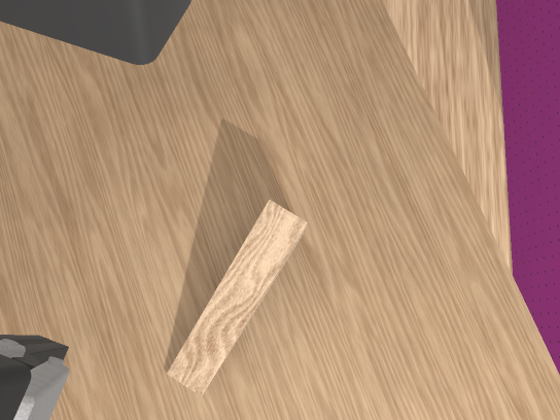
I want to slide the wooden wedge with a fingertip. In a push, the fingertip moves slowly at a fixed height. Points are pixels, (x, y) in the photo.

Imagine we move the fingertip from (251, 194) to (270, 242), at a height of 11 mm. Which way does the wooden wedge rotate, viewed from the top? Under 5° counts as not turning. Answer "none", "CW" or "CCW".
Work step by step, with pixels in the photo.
In the photo, it goes mostly down.
The center of mass is at (250, 278).
The push's line passes right of the center of mass.
Pushing down, right of the center of mass, turns it clockwise.
Answer: CW
